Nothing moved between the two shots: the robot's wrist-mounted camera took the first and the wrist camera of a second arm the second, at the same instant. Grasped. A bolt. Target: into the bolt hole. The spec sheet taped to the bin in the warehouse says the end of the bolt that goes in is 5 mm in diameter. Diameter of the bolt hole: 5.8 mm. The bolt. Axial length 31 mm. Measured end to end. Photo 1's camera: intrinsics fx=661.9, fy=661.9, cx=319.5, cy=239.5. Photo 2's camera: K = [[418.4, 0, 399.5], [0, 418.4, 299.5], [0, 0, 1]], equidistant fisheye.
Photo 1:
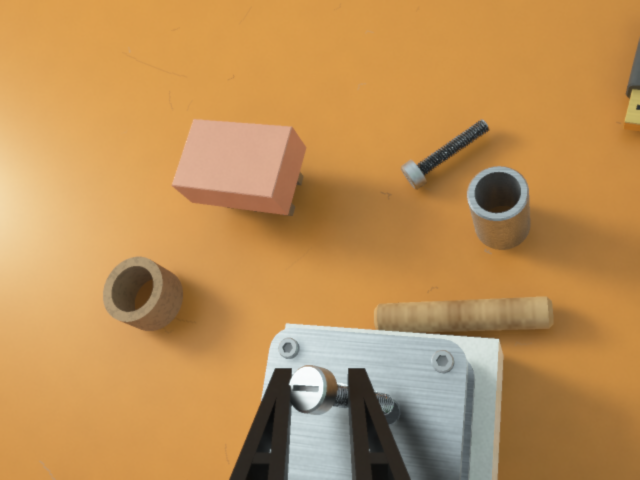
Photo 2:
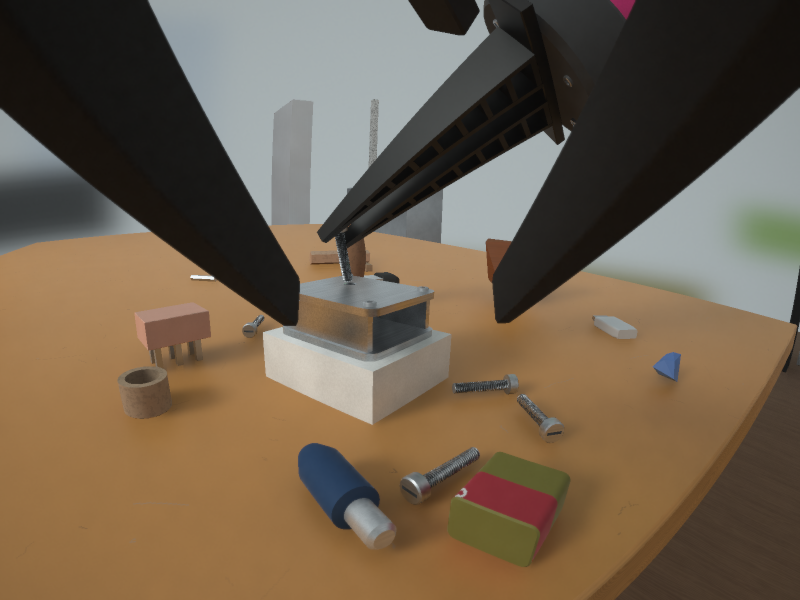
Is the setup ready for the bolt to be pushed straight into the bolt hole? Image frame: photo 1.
No. Tilt the bolt's back end 18 degrees right, pivoting on its tip. Shift the bolt 1 mm down in the image. Then guide it straight in.
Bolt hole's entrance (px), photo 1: [386, 411]
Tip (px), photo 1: [384, 404]
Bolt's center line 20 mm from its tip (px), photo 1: [336, 394]
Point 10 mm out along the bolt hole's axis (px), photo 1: [377, 406]
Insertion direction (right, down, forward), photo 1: [0.30, 0.34, 0.89]
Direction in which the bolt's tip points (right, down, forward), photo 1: [0.58, 0.29, 0.76]
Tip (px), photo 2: [347, 279]
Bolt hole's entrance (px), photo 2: [350, 283]
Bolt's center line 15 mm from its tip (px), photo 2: [342, 252]
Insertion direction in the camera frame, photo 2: [-0.03, 0.97, 0.23]
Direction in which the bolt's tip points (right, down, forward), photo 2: [0.11, 0.86, 0.49]
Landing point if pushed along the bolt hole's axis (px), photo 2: [347, 283]
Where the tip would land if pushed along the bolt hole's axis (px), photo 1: [386, 405]
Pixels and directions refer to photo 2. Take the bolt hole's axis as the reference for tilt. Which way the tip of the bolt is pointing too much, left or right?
It points too much to the right.
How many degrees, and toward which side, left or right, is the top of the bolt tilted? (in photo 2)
10 degrees, left
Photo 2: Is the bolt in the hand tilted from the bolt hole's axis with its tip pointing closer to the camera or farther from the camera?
Farther
